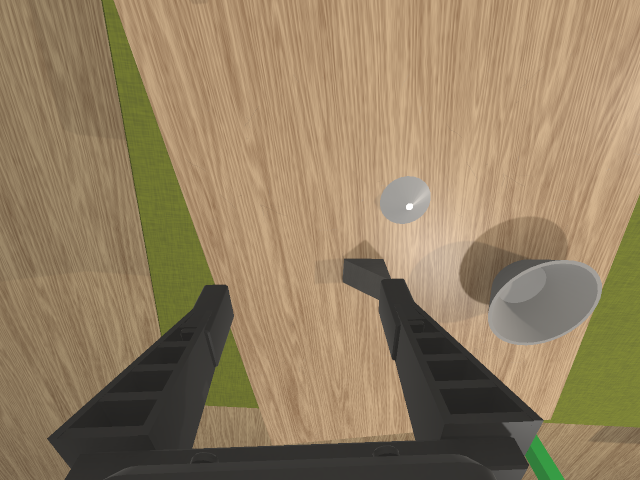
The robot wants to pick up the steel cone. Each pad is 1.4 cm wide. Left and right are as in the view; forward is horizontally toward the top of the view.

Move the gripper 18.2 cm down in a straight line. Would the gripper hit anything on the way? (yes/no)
yes
